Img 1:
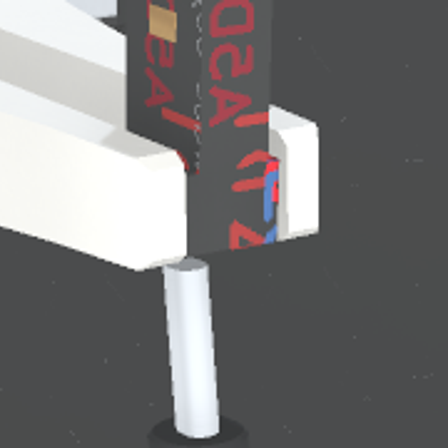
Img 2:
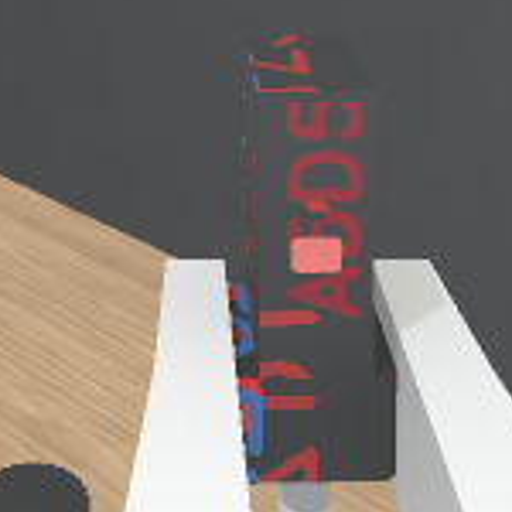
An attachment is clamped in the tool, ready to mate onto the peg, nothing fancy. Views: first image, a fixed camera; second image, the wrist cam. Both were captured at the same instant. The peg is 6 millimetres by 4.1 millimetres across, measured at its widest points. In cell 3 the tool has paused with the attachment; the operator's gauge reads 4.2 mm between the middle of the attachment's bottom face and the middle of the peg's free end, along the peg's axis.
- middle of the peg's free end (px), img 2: (303, 489)
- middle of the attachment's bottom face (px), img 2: (304, 427)
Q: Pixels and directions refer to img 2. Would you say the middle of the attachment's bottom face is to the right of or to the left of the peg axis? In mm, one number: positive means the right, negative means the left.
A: -0.5
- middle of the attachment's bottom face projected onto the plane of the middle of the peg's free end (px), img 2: (300, 468)
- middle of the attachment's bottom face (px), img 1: (194, 233)
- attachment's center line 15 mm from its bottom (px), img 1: (196, 104)
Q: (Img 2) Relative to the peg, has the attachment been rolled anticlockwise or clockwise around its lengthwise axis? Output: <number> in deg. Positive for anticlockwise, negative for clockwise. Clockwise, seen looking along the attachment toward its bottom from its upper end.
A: 0
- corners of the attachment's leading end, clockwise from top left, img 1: (109, 225), (207, 208), (280, 242), (180, 260)
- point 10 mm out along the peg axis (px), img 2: (312, 388)
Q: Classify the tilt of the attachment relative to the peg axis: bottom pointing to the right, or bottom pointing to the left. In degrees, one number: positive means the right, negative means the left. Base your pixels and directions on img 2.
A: 4
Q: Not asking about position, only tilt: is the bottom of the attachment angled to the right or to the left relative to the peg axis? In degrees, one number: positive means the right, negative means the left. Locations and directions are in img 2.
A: 4
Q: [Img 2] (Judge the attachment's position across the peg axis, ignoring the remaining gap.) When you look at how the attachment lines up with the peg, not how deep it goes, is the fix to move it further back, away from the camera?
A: No
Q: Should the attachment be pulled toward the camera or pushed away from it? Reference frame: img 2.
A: pulled
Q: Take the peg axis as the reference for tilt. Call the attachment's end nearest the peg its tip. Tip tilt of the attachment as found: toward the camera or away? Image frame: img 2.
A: As found, the tip is tilted 3° toward the camera.
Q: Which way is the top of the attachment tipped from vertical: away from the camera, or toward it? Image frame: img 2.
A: away
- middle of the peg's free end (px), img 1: (184, 264)
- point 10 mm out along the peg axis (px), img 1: (178, 180)
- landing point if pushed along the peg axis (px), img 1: (197, 268)
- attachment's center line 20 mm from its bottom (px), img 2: (304, 213)
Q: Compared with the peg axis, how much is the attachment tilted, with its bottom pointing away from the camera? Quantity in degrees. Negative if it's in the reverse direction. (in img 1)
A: 1
